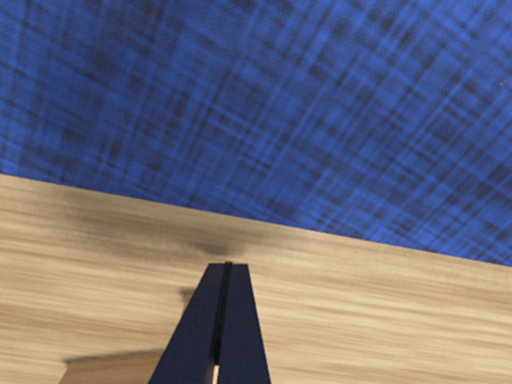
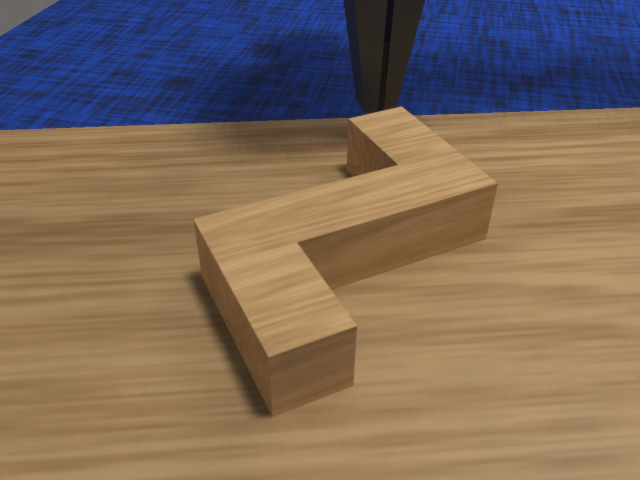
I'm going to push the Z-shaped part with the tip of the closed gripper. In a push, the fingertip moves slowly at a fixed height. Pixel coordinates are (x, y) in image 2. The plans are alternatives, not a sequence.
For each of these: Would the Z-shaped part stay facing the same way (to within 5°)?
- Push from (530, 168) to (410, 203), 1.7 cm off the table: Yes
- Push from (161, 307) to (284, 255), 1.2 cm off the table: Yes
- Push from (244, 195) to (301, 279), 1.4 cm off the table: No
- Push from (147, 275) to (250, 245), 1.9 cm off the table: Yes
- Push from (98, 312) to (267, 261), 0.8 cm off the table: Yes
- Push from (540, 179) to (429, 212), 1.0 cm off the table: Yes
